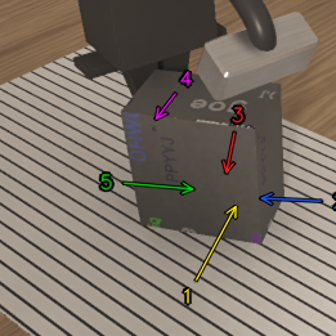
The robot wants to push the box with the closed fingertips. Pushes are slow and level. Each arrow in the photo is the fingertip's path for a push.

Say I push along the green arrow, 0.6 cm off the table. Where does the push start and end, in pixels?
From (123, 183) to (192, 189)

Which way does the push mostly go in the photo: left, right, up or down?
right

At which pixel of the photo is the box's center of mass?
(208, 156)

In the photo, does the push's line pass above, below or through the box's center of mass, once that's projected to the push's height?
Above it

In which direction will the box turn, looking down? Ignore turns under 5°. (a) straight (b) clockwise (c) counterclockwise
b
